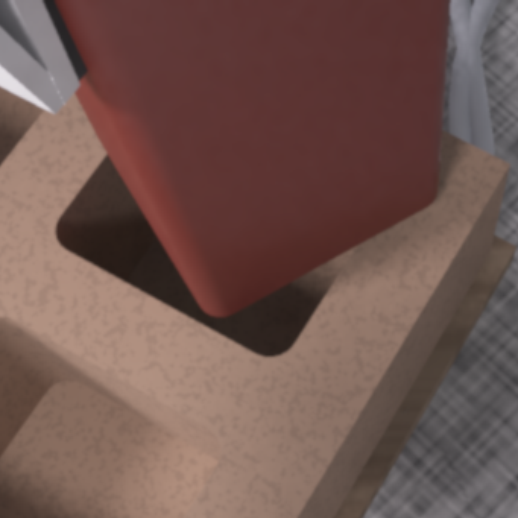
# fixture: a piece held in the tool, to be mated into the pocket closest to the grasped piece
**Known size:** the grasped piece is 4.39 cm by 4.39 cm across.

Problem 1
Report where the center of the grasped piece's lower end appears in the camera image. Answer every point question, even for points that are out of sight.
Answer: [265, 160]
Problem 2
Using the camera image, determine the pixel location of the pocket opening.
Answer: [235, 192]
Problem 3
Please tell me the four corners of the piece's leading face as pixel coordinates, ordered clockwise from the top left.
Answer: [89, 123], [313, 13], [446, 197], [212, 326]
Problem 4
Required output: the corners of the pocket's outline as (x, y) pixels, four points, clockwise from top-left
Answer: [195, 36], [418, 149], [279, 367], [44, 237]
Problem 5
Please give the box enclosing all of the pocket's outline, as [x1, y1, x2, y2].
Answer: [44, 36, 418, 367]
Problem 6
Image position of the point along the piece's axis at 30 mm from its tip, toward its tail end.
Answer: [235, 35]
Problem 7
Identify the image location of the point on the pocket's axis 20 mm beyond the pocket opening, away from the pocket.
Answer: [213, 124]
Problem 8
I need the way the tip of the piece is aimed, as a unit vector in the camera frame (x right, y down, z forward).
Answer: [-0.01, 0.32, 0.95]
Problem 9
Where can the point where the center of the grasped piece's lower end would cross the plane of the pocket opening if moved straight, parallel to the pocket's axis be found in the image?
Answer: [267, 166]
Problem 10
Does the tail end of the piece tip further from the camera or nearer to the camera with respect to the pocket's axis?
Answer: Further
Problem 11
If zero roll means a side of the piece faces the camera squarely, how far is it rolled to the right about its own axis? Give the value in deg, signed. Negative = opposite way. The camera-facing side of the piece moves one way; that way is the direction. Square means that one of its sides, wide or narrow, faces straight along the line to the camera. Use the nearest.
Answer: 18
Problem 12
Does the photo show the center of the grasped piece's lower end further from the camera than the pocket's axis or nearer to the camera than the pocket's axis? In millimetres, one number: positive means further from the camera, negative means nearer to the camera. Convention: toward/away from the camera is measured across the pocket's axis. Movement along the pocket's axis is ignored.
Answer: 3.4
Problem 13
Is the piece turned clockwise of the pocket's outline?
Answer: Yes.
